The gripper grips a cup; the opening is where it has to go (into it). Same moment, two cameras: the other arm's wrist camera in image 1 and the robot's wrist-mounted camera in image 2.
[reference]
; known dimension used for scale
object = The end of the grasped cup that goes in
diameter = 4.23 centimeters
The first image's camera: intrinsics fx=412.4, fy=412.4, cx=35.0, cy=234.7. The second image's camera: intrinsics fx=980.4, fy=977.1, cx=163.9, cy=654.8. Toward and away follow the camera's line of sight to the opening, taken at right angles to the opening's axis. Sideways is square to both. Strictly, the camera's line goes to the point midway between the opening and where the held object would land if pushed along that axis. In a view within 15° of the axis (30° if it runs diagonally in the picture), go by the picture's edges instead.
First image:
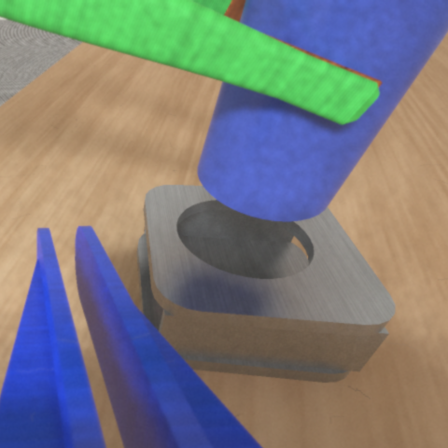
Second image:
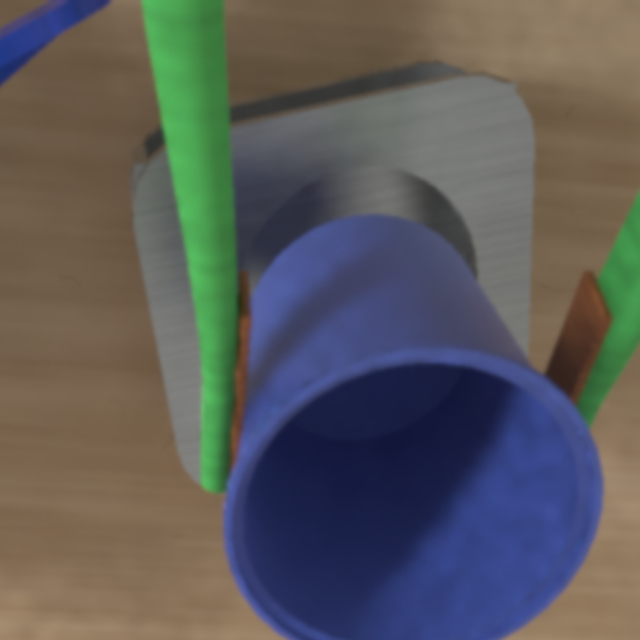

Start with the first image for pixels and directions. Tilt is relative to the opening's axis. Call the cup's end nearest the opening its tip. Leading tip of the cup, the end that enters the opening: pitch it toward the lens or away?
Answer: Toward the lens
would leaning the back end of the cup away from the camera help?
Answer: yes
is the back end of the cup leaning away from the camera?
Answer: no
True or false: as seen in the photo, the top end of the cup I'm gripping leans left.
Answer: False
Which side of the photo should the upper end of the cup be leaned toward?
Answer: The left.
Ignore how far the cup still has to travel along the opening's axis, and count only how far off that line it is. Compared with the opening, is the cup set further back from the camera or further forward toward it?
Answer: Further forward
